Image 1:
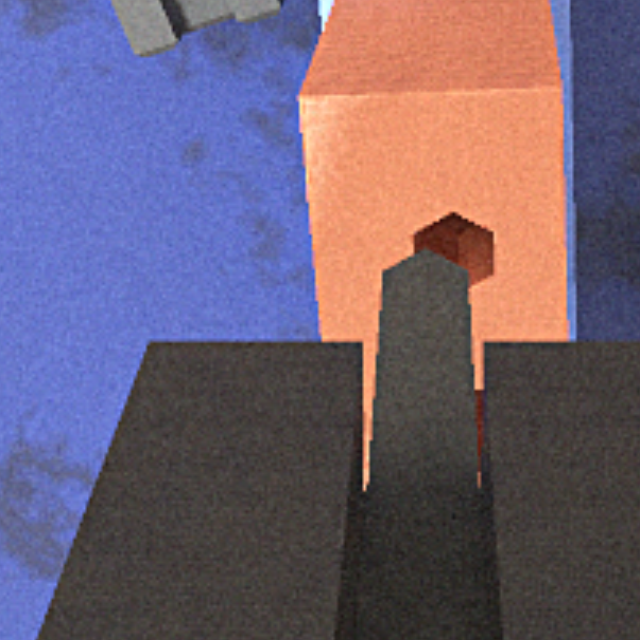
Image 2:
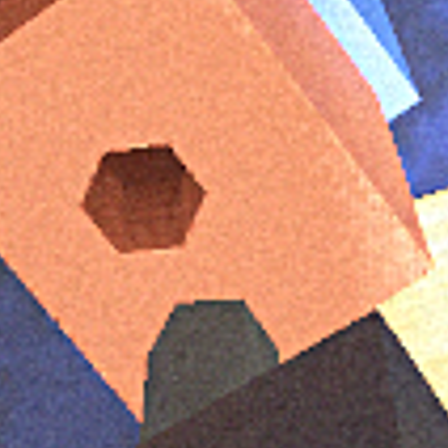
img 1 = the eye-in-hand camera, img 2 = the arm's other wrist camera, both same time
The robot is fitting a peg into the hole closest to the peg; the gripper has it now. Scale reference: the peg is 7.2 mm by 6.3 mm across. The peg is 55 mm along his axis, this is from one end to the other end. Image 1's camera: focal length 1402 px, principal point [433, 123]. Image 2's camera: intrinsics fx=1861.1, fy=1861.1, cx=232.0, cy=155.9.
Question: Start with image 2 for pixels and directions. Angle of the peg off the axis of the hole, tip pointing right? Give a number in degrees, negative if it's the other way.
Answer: 1.6
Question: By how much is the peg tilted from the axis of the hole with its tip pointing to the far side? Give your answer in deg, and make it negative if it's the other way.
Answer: -1.3
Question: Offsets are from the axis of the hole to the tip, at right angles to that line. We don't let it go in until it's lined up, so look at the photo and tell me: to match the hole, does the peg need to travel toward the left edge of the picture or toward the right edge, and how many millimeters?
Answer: Toward the left edge, 4 mm
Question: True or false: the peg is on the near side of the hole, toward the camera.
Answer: False
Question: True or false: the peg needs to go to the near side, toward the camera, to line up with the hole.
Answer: True
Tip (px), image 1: [425, 290]
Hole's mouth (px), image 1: [454, 255]
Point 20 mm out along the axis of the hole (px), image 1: [448, 380]
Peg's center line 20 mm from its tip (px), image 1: [424, 445]
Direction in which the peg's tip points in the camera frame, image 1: [0.00, -0.36, 0.93]
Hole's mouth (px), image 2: [143, 201]
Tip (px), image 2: [212, 349]
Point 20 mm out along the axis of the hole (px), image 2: [136, 338]
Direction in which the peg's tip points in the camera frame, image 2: [0.00, -0.36, 0.93]
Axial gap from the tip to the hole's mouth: 15 mm
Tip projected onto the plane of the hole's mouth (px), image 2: [208, 244]
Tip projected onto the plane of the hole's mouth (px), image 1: [433, 205]
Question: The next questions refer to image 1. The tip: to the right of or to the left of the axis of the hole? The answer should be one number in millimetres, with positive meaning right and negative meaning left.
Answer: -2
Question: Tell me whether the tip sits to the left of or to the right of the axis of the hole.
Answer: Left
